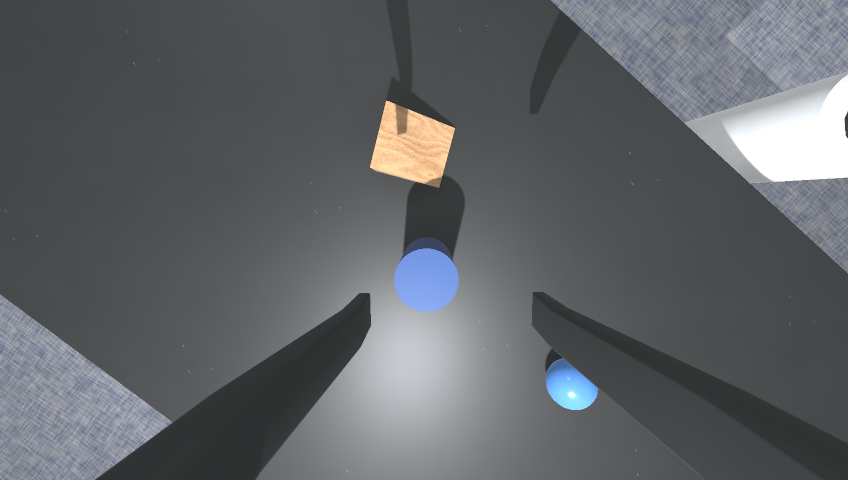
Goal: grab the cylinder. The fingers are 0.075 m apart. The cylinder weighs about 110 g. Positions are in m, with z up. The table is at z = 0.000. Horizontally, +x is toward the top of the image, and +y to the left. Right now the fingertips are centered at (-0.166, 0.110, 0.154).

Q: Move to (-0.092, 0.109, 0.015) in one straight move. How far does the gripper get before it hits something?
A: About 0.148 m

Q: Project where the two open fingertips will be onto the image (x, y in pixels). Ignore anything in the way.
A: (398, 173) and (486, 172)
